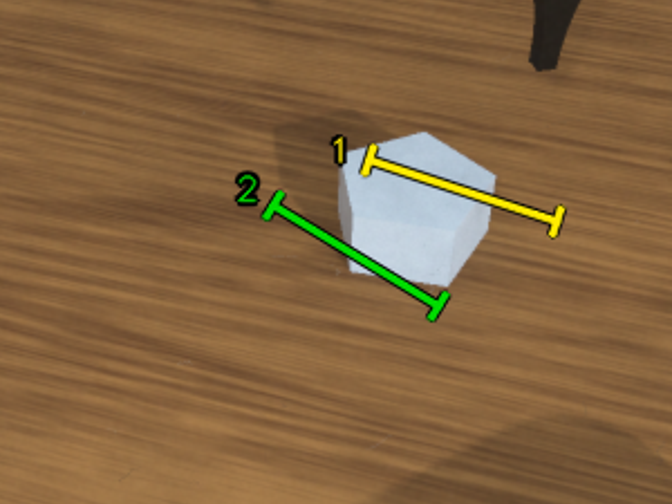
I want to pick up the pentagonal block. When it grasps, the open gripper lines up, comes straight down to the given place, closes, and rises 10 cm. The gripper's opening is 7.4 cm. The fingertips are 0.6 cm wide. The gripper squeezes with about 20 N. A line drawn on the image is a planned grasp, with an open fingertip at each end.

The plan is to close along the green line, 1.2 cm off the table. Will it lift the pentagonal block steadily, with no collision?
No
